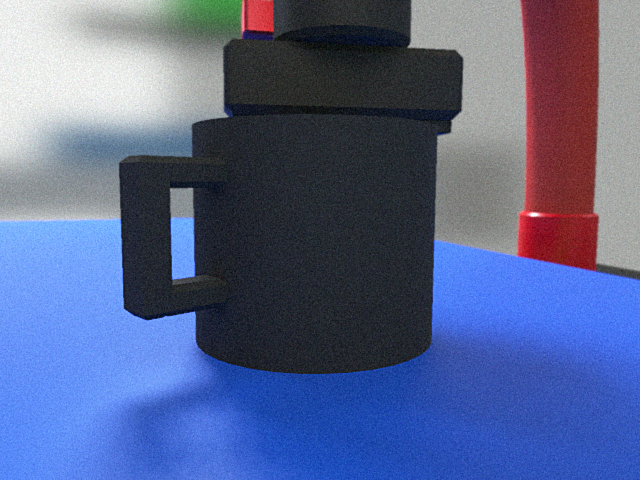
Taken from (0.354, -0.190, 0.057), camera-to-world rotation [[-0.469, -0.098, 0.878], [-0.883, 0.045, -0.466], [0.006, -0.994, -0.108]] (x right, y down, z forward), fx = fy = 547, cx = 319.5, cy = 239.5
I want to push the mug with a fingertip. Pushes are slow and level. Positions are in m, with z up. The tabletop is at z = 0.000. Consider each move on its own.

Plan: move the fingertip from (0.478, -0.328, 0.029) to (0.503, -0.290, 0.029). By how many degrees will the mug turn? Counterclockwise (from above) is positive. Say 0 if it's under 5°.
-18

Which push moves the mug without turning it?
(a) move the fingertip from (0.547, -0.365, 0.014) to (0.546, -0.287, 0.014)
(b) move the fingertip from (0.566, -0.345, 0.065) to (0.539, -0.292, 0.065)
(b)

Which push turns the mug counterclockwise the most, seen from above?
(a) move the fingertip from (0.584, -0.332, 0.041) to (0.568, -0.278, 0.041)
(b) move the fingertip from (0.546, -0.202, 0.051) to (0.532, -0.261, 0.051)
(a)
